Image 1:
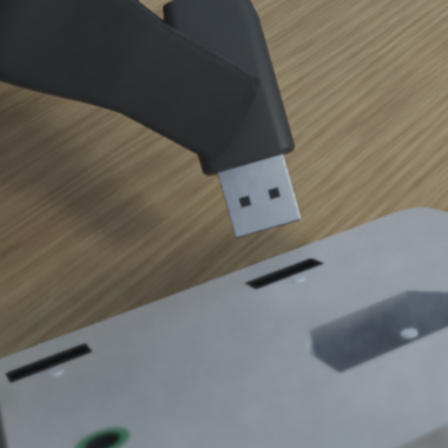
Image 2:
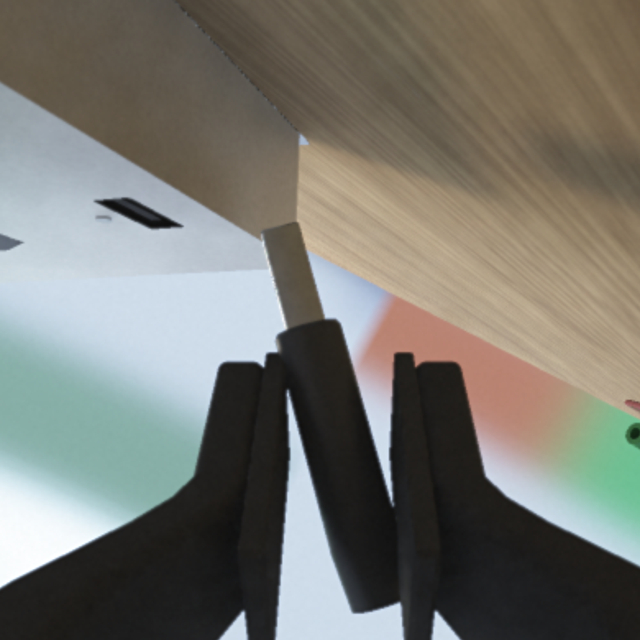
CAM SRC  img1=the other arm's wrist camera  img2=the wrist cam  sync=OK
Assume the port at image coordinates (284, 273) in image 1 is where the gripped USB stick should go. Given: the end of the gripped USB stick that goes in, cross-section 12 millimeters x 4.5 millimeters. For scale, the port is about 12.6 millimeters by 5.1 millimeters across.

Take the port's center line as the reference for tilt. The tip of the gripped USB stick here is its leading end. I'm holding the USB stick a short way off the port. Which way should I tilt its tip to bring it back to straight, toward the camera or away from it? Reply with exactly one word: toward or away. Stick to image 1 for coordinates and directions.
away

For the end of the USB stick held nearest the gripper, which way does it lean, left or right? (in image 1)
left

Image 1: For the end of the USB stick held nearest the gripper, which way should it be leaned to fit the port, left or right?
right

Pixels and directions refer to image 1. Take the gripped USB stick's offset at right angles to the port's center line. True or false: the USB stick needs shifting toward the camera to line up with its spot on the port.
True

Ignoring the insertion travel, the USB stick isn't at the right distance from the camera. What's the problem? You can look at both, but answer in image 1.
It's too far from the camera.

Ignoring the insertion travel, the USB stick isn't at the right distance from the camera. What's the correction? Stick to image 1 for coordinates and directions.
Bring it closer to the camera.

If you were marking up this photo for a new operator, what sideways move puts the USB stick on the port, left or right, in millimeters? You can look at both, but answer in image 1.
Right, 1 mm
